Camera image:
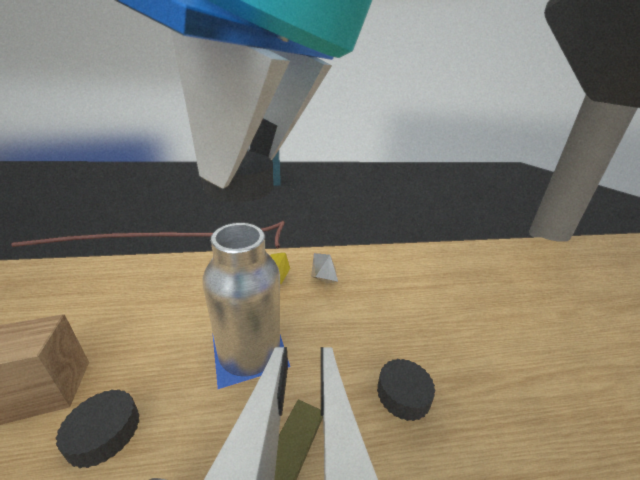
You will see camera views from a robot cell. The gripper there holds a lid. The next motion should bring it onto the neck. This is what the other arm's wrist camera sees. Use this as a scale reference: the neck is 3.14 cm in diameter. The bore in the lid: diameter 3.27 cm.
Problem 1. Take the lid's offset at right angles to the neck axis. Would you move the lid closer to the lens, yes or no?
Yes

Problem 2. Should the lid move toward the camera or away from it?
toward

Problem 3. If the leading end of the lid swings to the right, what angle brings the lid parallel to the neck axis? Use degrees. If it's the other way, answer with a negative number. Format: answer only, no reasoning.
0.0
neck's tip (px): [238, 236]
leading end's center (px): [239, 186]
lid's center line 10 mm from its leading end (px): [237, 169]
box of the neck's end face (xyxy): [211, 223, 263, 251]
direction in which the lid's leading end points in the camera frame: [-0.08, 0.82, 0.57]
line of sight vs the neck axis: 56.0°
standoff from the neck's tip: 29 mm
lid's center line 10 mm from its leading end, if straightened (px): [237, 169]
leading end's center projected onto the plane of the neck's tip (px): [243, 230]
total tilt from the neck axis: 0.0°
